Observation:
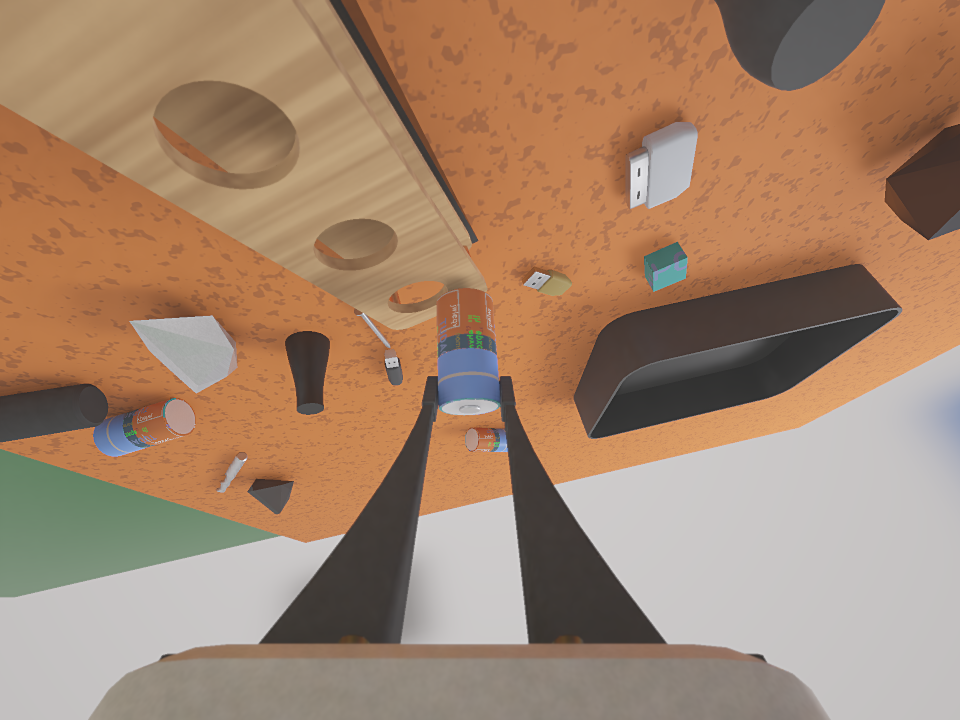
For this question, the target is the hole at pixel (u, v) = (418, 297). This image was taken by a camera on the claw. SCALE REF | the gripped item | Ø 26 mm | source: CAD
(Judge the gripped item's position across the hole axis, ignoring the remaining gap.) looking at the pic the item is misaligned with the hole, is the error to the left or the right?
to the right
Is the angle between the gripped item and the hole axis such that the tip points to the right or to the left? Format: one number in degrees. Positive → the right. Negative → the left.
+14
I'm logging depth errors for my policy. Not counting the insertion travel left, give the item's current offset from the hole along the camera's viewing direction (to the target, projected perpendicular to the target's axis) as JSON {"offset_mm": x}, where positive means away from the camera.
{"offset_mm": 6}
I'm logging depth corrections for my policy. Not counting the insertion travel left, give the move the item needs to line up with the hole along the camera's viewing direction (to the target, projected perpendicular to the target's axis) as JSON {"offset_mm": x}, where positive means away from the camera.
{"offset_mm": -6}
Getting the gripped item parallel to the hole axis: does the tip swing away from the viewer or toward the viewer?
toward
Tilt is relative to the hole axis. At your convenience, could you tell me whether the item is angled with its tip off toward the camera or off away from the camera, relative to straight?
Away
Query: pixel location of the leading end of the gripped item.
[464, 302]
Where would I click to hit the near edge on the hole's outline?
[412, 283]
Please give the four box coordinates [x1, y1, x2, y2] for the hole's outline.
[387, 281, 447, 313]
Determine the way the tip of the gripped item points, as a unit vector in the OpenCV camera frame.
[-0.05, -0.94, 0.34]
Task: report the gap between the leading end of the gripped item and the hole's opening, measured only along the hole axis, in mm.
6 mm
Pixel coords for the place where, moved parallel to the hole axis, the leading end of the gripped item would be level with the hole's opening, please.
[460, 291]
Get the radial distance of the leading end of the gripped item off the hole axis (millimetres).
20 mm
